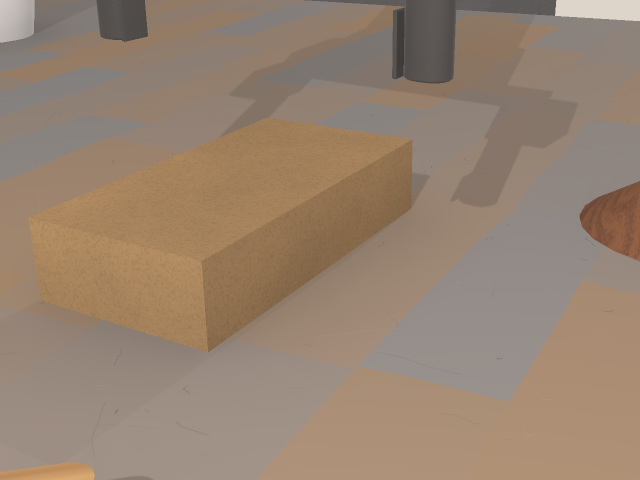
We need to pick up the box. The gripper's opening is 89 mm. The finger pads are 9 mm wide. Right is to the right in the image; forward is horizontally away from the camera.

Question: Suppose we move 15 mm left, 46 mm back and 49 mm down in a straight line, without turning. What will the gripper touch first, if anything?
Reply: The box
